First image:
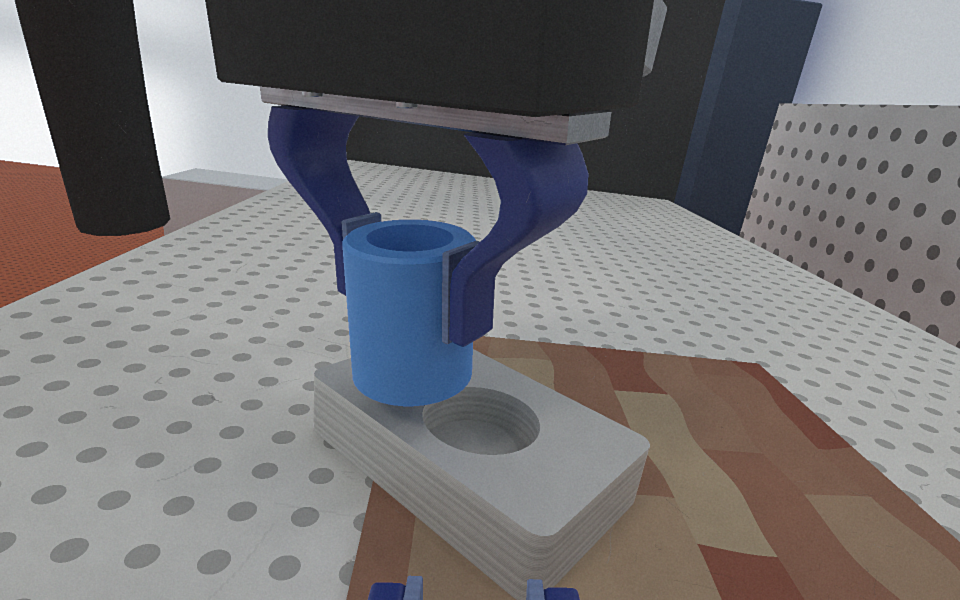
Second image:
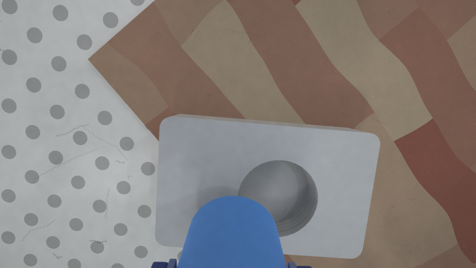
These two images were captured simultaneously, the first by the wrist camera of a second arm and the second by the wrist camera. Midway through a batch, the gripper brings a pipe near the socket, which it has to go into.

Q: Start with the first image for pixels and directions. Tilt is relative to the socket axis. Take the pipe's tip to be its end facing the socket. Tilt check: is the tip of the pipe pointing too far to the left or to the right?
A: right
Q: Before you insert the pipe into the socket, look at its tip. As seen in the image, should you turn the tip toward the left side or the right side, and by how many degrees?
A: The left side, 5.1 degrees
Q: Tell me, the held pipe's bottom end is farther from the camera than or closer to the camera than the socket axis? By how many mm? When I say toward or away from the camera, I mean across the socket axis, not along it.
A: farther, 3.9 mm
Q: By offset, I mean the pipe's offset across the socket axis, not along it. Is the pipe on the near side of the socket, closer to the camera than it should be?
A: No
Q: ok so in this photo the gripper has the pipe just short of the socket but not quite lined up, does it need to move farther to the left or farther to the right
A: farther to the right
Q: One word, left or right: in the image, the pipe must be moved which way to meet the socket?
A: right
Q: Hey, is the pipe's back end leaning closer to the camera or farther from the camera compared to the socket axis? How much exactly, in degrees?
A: closer, 4.1°
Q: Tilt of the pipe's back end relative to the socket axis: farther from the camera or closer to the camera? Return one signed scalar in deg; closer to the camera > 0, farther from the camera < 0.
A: 4.1
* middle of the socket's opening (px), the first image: (481, 417)
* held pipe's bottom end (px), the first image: (413, 370)
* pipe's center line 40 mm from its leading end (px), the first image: (410, 255)
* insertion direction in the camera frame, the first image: [-0.12, 0.93, 0.35]
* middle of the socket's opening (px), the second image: (277, 199)
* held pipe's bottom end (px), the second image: (233, 235)
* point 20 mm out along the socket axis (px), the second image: (287, 219)
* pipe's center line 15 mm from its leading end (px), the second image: (232, 261)
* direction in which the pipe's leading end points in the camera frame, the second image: [0.01, -0.24, 0.97]
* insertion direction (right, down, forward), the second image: [-0.02, -0.14, 0.99]
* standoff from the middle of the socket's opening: 12.3 mm
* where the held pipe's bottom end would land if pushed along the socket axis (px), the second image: (232, 221)
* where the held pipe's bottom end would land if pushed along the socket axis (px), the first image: (410, 403)
